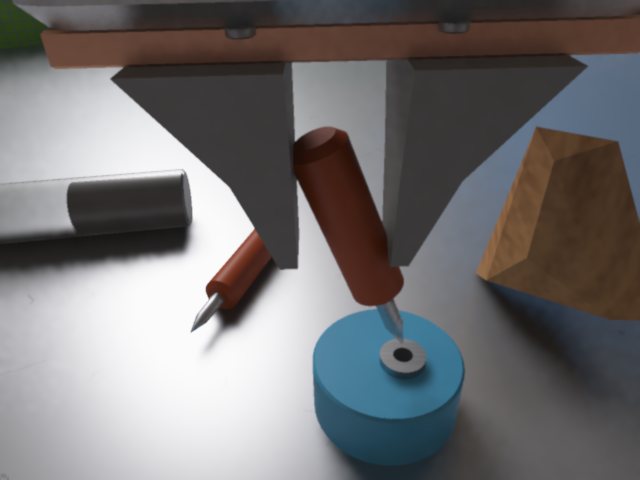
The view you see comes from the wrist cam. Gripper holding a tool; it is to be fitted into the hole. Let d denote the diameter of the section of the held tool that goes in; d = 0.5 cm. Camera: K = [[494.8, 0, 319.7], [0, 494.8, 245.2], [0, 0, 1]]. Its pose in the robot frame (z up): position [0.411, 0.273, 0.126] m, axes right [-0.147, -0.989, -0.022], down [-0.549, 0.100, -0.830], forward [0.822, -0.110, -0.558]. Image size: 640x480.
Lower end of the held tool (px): x=401, y=342
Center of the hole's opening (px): x=403, y=354
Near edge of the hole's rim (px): x=402, y=362
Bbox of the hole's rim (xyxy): [393, 347, 413, 362]
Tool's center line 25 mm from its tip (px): x=372, y=275
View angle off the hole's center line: 44 deg
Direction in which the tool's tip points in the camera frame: [0.37, 0.76, 0.53]
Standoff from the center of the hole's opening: 6.4 mm
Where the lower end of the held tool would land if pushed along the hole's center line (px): x=400, y=358
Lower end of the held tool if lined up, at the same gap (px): x=404, y=338
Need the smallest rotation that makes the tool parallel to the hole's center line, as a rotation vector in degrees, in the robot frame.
[21, -2, 0]
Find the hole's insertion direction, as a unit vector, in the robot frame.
[0.00, 0.00, -1.00]
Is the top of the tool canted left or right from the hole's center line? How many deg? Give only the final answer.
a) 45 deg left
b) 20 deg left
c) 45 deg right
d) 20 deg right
b
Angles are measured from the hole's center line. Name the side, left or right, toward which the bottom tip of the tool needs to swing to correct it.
left
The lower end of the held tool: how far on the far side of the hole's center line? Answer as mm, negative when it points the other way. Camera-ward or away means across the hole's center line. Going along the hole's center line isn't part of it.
-1.7
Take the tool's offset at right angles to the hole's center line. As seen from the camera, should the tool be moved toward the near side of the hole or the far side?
far
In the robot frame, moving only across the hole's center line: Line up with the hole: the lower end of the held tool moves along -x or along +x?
+x
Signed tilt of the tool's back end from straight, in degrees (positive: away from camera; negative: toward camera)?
-5°
